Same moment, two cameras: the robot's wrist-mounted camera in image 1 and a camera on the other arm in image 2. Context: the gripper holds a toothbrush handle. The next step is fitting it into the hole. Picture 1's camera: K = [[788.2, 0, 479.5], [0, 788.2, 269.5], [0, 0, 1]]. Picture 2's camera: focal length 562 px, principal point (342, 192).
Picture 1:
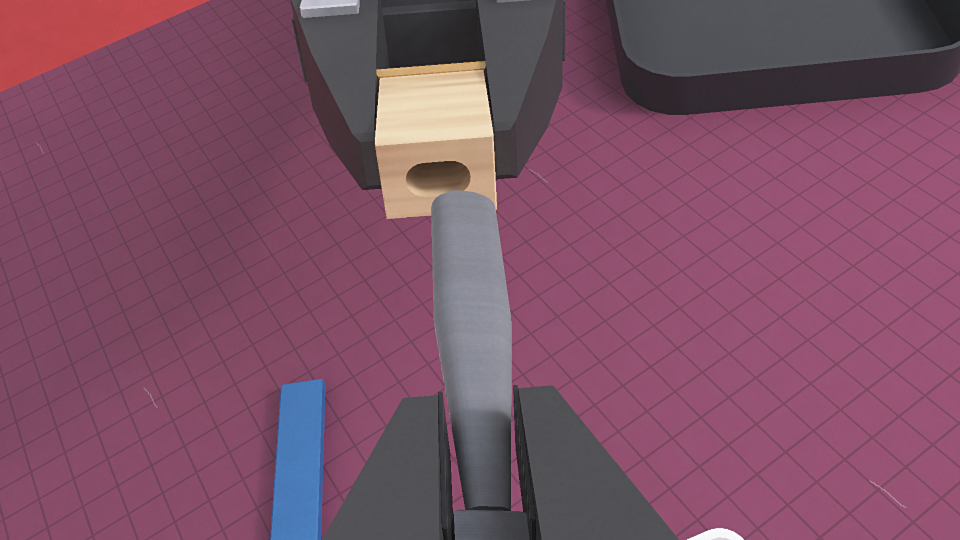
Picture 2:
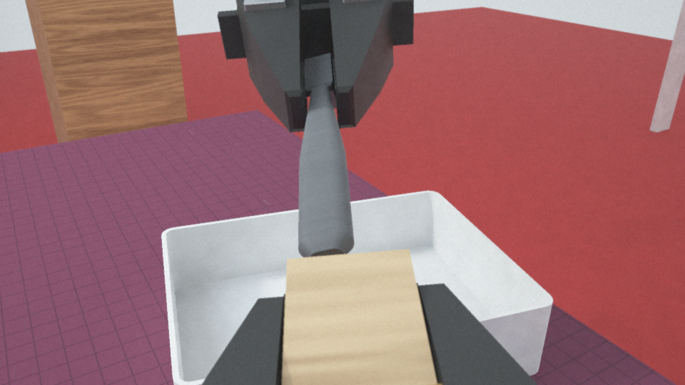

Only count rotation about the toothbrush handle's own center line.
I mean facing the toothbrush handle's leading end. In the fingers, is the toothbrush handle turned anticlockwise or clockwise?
Anticlockwise
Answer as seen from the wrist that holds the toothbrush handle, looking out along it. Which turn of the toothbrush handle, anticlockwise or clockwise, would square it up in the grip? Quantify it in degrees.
11° anticlockwise
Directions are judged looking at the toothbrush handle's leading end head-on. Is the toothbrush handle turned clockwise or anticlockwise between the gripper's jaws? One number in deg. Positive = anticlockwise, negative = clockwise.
11
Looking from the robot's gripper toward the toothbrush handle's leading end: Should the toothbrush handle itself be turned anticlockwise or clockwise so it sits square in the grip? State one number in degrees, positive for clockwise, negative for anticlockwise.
-11
